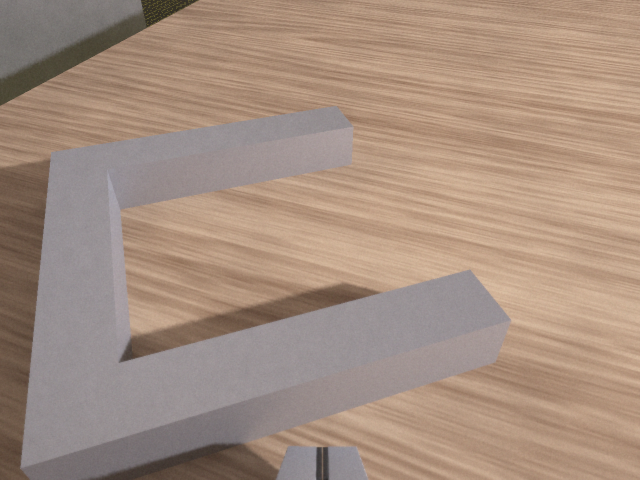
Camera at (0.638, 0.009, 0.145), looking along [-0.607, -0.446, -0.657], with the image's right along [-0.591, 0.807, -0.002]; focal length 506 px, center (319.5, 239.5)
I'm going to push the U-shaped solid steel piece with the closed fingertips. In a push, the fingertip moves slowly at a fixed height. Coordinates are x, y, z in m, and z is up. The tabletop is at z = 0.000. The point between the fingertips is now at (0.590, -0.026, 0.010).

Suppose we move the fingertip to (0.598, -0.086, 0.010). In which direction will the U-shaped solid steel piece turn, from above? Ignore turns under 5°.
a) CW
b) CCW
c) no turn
a
